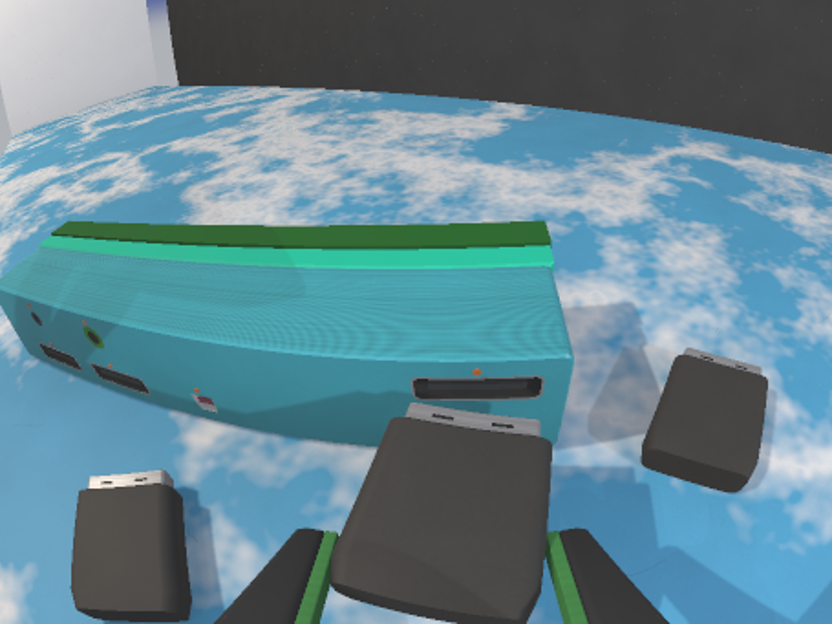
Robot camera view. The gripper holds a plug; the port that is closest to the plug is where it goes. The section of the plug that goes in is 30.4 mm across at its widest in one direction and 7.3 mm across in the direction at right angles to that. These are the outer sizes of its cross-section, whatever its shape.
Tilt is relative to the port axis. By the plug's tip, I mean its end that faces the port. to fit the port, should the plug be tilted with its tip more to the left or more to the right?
left

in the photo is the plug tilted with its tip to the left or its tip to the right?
right

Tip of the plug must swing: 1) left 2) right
1

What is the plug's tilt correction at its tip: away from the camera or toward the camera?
The tip needs 4° toward the camera.

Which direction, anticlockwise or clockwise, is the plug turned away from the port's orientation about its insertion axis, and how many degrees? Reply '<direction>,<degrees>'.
clockwise,4

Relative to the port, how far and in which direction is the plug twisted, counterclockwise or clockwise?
It's twisted 4° clockwise.

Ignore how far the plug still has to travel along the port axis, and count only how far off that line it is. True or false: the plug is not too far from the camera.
False

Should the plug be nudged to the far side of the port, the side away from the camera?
No

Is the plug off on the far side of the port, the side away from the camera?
Yes

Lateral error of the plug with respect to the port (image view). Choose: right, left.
Left
